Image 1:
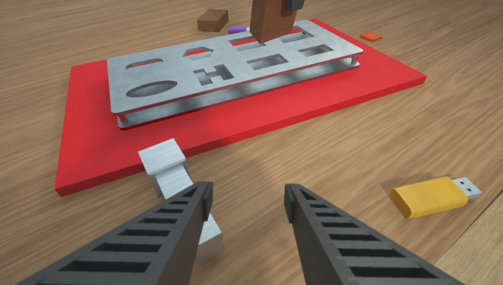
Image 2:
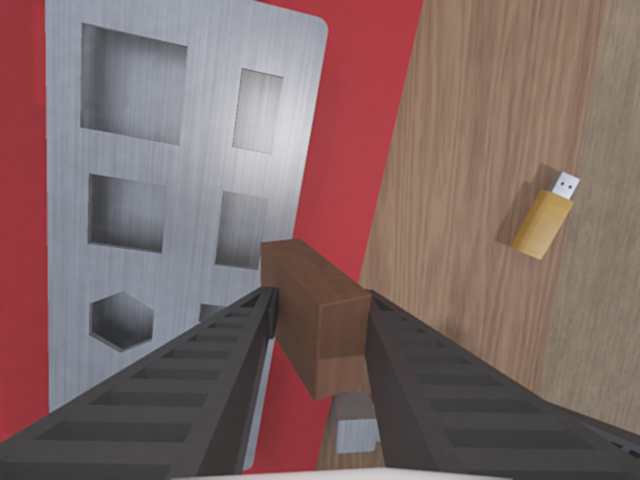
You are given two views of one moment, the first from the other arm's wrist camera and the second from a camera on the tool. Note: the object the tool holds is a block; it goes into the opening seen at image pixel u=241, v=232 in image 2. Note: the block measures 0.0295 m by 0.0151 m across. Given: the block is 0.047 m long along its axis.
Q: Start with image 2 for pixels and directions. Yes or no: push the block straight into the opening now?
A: No. Swing the block's back end 20° left, pivoting on its tip. Twist it 9° clockwise, as seen from its back end. Move the block 17.8 mm left and 6.3 mm to the near side. Then push it straight in.

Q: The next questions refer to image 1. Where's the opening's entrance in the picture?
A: (267, 61)

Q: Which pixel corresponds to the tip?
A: (270, 32)

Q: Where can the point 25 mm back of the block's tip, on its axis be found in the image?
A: (276, 2)

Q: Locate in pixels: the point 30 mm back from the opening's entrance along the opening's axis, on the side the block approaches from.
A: (267, 27)

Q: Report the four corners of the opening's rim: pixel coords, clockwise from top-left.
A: (245, 61), (279, 53), (289, 61), (254, 70)

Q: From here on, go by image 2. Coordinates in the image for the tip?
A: (279, 276)

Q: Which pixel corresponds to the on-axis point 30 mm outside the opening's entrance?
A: (234, 252)

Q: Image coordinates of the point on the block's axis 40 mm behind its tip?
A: (329, 334)

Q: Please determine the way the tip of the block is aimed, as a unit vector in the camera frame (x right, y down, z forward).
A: [-0.45, -0.32, 0.84]

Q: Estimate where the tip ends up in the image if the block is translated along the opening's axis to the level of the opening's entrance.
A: (278, 250)

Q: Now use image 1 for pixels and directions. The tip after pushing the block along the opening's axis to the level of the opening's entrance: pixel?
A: (270, 71)

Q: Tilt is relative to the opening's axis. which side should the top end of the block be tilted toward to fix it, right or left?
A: left

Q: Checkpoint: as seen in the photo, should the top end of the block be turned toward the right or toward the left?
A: left
